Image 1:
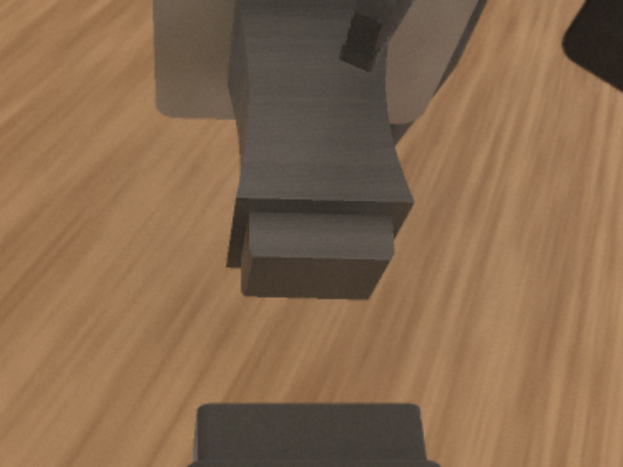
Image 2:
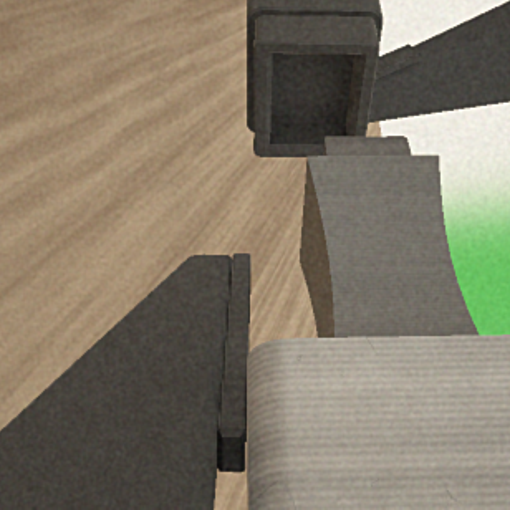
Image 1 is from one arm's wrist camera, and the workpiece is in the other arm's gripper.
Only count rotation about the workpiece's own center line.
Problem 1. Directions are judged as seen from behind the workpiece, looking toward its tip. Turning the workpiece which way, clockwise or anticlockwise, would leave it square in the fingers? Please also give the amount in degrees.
0 degrees
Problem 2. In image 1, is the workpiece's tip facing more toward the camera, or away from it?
Toward
